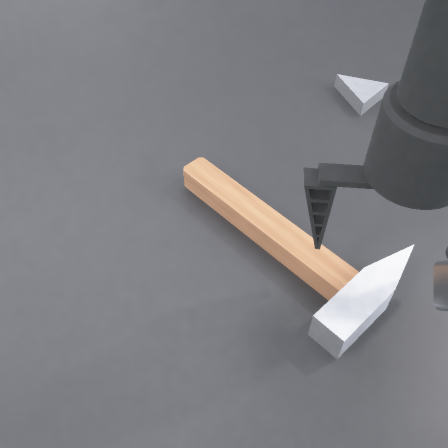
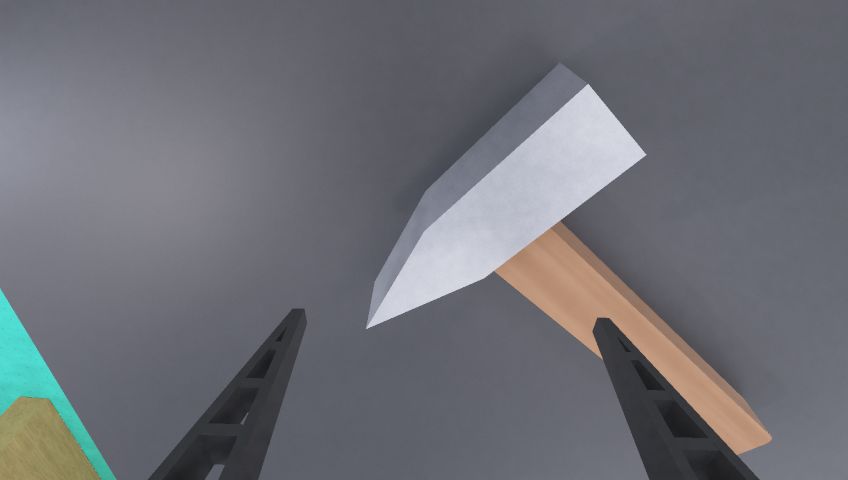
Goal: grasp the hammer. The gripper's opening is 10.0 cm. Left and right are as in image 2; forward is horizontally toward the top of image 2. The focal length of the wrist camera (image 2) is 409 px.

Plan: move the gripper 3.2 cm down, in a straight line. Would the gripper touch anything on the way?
Yes.

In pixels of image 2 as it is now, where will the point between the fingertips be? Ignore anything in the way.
[447, 264]

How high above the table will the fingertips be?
1.1 cm
